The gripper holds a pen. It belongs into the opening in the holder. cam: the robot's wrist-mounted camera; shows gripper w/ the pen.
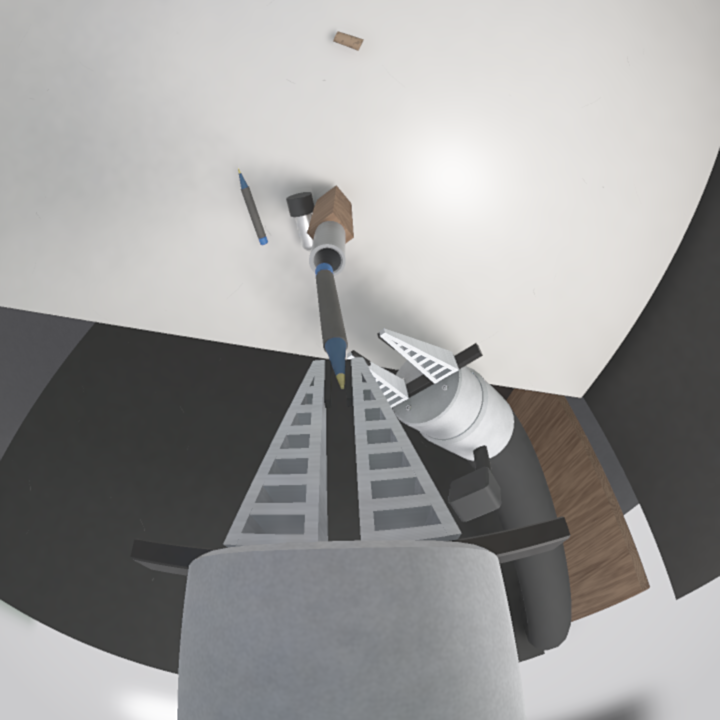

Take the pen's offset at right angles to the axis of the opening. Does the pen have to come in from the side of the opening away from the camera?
No

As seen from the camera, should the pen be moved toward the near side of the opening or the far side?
far

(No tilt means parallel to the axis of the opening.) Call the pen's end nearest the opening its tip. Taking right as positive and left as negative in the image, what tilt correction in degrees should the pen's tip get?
7°

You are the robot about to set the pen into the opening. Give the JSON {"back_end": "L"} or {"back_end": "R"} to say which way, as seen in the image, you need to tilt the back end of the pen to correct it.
{"back_end": "L"}

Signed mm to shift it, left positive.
-1.4 mm
